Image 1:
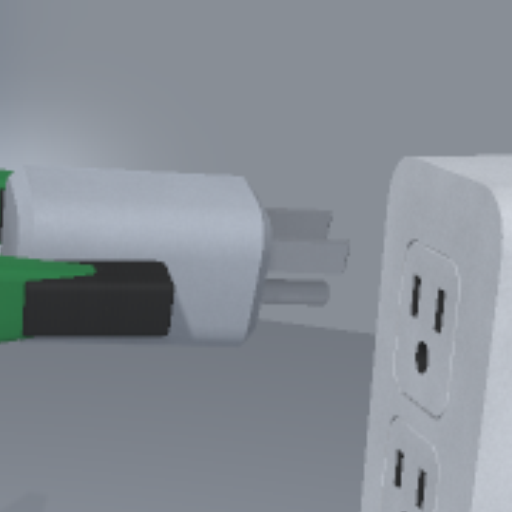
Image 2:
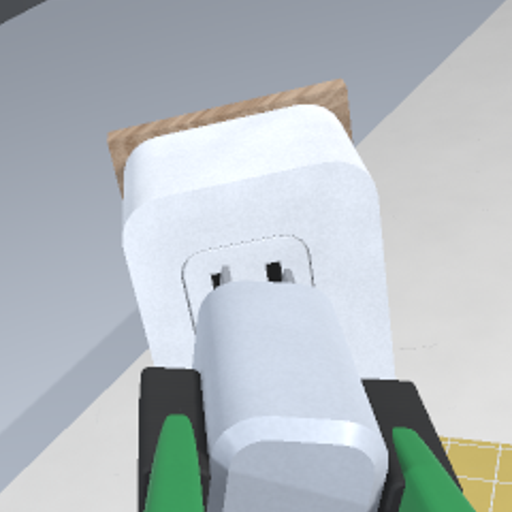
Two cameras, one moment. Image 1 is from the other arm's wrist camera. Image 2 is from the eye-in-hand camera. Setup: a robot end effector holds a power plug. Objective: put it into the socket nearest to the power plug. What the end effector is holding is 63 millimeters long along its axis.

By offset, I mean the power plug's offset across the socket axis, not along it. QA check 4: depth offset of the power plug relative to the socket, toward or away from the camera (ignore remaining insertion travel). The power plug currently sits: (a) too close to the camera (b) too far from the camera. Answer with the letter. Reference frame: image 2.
a
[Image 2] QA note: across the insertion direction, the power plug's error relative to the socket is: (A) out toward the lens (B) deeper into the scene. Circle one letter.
A
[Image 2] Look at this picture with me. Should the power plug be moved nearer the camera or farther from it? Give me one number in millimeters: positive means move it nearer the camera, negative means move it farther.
-13 mm
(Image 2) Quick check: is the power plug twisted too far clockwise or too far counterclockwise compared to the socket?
clockwise
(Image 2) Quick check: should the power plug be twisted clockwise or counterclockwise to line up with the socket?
counterclockwise
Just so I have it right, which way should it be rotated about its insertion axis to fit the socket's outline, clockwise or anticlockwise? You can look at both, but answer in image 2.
Anticlockwise
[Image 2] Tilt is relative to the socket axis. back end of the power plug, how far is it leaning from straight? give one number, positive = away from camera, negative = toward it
-3°
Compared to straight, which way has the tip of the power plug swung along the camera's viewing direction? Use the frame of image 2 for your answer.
Away from the camera
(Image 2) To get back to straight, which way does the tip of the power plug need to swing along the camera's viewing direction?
Toward the camera
